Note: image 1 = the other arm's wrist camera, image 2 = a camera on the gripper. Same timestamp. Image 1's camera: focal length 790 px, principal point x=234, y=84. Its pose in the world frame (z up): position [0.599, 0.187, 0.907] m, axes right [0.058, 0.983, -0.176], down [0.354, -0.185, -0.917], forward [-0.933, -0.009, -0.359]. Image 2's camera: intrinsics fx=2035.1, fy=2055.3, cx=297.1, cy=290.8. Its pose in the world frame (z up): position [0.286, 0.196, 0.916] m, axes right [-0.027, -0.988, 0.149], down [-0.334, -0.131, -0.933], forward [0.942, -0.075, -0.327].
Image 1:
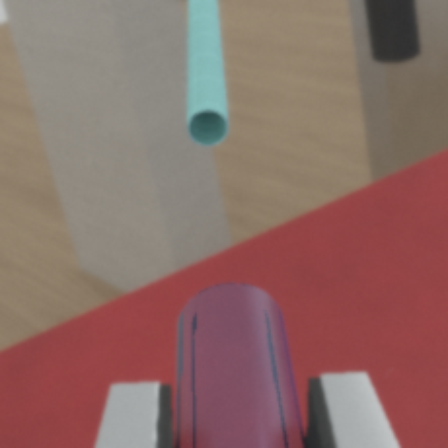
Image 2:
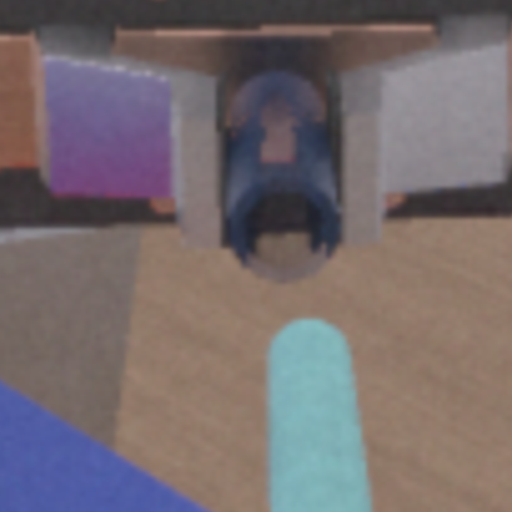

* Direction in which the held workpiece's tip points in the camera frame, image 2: [-0.02, -0.27, 0.96]

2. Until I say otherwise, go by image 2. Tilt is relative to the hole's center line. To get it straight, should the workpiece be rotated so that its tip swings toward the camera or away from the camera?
Toward the camera
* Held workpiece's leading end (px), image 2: x=309, y=359

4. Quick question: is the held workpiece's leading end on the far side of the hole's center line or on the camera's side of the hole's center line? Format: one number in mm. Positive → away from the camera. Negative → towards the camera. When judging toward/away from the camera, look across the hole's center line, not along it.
-4.6

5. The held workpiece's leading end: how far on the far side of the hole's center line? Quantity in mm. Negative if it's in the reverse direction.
-4.6
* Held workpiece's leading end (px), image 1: x=208, y=127
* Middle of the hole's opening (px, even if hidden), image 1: x=230, y=326

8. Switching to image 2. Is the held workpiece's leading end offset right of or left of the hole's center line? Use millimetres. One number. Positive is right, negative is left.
1.6
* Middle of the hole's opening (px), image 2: x=284, y=230
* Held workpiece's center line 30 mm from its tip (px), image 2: x=317, y=471
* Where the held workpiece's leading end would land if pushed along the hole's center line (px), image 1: x=218, y=295
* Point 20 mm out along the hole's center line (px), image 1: x=223, y=241
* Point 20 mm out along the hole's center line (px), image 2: x=287, y=288
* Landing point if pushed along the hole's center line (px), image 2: x=295, y=192
